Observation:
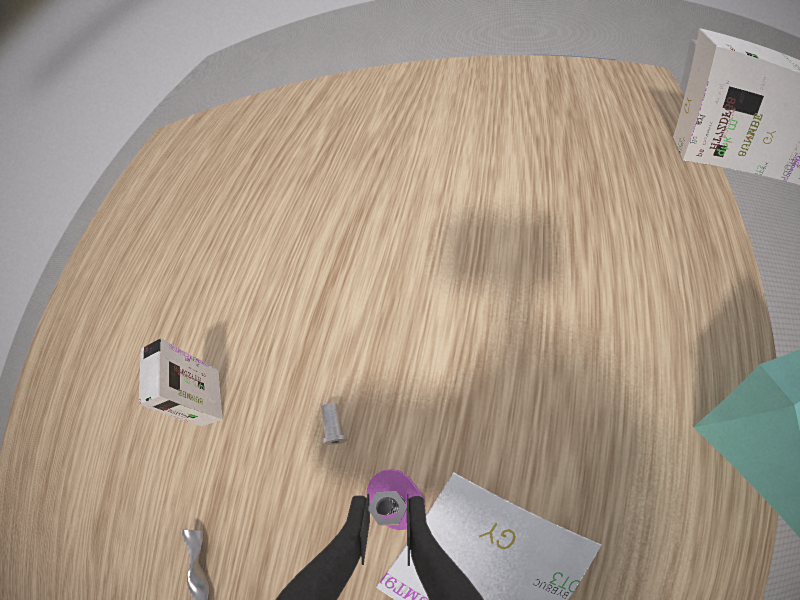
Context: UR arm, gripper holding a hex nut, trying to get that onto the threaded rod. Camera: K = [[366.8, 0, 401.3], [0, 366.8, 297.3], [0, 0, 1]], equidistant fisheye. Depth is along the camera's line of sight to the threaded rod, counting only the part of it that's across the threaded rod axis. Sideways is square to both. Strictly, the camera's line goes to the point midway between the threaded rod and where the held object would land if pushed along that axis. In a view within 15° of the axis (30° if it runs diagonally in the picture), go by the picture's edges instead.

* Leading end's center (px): (388, 509)
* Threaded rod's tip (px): (383, 506)
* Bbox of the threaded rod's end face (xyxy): [373, 496, 392, 515]
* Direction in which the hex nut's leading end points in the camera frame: [0.00, 0.63, 0.78]
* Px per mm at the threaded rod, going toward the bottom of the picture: 2.4
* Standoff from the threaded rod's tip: 2 mm
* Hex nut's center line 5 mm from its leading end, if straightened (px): (384, 510)
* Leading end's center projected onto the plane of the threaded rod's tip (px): (389, 509)

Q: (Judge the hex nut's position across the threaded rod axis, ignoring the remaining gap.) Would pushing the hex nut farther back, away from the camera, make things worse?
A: No

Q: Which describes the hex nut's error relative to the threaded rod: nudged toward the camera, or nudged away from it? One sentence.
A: It's nudged toward the camera.

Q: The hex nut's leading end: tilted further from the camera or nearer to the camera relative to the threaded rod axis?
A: Further

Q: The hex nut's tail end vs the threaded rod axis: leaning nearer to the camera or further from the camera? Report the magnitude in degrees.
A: Nearer, 16 degrees

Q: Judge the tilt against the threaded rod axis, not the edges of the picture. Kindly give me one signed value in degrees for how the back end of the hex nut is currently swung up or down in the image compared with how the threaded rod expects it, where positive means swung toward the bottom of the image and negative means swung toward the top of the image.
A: -6°

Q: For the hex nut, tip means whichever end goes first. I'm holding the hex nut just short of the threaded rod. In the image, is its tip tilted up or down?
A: Down
